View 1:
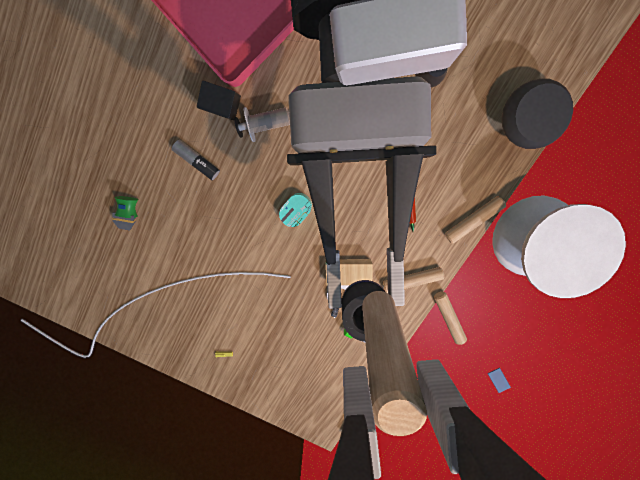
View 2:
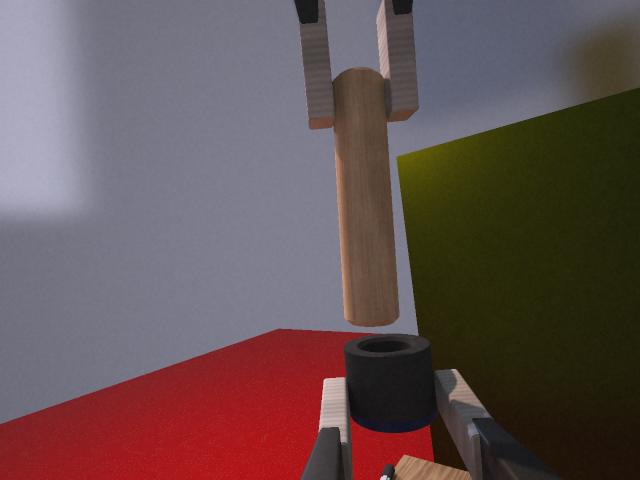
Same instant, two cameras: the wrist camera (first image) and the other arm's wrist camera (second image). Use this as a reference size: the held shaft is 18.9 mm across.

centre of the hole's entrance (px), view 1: (368, 318)
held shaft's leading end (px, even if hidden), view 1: (378, 304)
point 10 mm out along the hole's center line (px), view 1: (369, 326)
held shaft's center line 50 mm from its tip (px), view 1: (387, 354)
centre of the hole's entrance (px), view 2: (385, 343)
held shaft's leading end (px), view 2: (372, 322)
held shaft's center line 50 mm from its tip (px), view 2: (363, 179)
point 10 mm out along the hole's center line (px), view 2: (382, 318)
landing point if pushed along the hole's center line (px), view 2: (375, 357)
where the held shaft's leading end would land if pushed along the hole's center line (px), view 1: (375, 295)
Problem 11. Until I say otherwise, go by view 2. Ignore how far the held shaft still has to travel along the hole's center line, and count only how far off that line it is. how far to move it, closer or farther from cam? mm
farther, 16.0 mm
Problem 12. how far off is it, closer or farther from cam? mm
closer, 16.0 mm
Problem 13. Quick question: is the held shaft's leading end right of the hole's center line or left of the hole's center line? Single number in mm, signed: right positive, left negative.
-4.0
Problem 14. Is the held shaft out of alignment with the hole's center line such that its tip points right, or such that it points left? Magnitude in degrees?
left, 2°
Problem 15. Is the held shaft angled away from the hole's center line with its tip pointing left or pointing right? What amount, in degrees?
left, 2°
